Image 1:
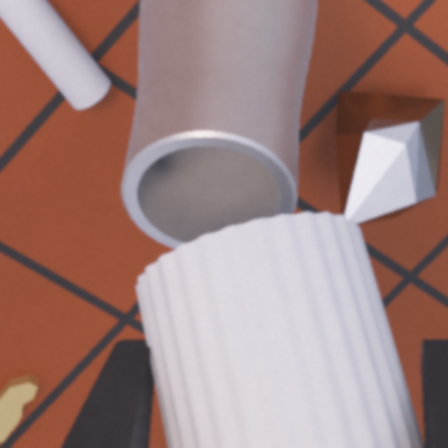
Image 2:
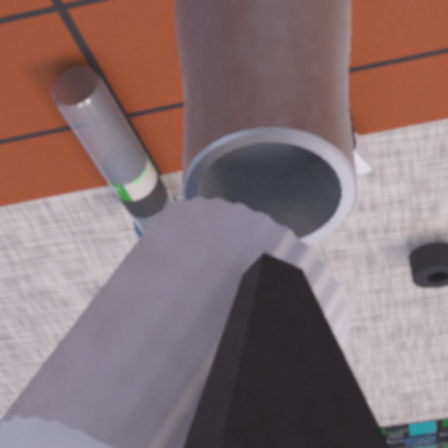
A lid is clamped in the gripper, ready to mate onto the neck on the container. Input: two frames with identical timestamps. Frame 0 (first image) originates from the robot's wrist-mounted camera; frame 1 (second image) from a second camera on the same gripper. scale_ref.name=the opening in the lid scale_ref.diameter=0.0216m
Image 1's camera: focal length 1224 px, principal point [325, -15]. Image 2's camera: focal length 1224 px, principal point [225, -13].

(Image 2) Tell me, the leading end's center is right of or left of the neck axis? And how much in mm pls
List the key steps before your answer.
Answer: Leading end at [246, 283], neck at [269, 194]
Gap along the axis ≈ 9.6 mm
Pushed straight on, it lands at [245, 221]
Its miss has a component of 24.8 px left
Scale that way ≈ 8.36 px/mm
Offset = 24.8 / 8.36 = 3.0 mm
Final answer: 3.0 mm left
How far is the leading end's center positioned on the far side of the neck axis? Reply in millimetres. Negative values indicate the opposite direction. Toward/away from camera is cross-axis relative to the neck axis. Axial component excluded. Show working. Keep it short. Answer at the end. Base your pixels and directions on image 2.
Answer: Image 2: leading end at [246, 283], neck at [269, 194]
Image 1: leading end at [249, 260], neck at [209, 198]
Let g be the gap along the axis, d the offset away from image 2's camera, and s the offset to the right in image 2
s ≈ -3.0 mm
In image 2 it looks 9.9 mm out along the axis: 0.72 g + 0.69 d + 0.01 s = 9.9
In image 1 it looks 6.5 mm out along the axis: 0.72 g - 0.46 d - 0.51 s = 6.5
Solving: g = 9.7 mm, d = 4.3 mm
Final answer: +4.3
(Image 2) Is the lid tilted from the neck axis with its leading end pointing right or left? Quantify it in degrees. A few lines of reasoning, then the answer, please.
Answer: Leading end at [246, 283]
20 mm back along its center line: [157, 420]
If it were straight, that would be at [249, 439]
The difference has a component of 92.4 px left
At about 9.79 px/mm, that's 92.4 / 9.79 = 9.4 mm
Its back end leans asin(9.4 / 20) = 28° that way, so its leading end points right
Final answer: 28 degrees right
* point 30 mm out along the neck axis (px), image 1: [185, 419]
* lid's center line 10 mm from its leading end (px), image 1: [271, 347]
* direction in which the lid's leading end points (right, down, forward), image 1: [-0.26, -0.84, 0.48]
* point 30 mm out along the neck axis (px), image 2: [278, 416]
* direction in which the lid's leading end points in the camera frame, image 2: [0.47, -0.53, 0.70]
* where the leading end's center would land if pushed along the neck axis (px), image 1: [253, 198]
